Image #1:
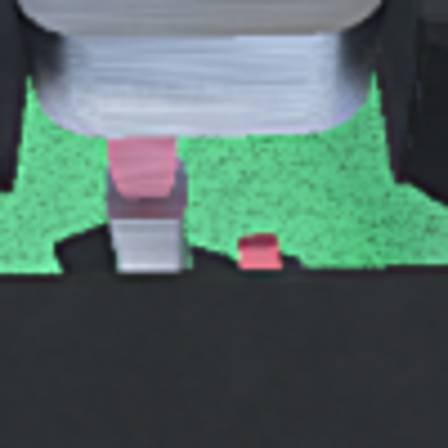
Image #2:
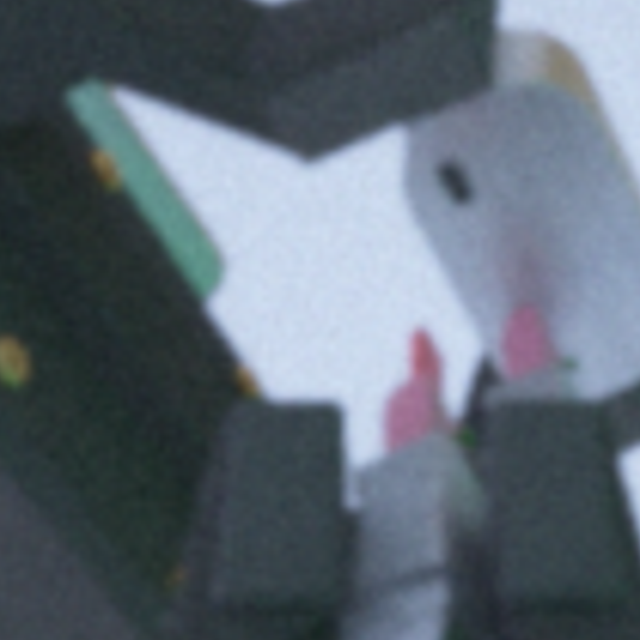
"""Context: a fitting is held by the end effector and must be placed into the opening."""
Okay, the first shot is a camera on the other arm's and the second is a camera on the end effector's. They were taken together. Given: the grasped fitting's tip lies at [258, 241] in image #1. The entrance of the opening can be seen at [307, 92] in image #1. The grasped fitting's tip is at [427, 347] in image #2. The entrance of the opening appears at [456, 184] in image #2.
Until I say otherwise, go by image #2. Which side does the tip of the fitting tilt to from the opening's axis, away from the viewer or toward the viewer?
Away
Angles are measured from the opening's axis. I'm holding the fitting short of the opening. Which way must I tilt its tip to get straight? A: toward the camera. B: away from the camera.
A
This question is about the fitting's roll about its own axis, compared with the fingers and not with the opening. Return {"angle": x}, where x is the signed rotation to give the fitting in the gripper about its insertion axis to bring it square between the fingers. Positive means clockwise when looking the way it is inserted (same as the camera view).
{"angle": 26}
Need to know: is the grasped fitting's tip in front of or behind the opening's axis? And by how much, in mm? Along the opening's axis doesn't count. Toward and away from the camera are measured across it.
7 mm behind
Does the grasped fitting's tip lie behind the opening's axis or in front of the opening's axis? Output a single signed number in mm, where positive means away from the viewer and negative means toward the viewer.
7
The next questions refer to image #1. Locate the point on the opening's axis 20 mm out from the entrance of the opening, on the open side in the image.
[298, 194]
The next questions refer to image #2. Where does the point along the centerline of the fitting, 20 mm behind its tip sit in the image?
[425, 445]
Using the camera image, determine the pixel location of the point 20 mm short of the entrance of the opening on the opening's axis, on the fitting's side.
[459, 274]
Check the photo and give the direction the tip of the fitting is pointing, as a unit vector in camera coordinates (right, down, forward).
[-0.03, -0.56, 0.83]
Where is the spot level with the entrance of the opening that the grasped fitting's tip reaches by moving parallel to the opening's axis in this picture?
[428, 248]
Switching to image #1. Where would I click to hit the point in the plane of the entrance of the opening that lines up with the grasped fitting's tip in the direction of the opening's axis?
[262, 136]
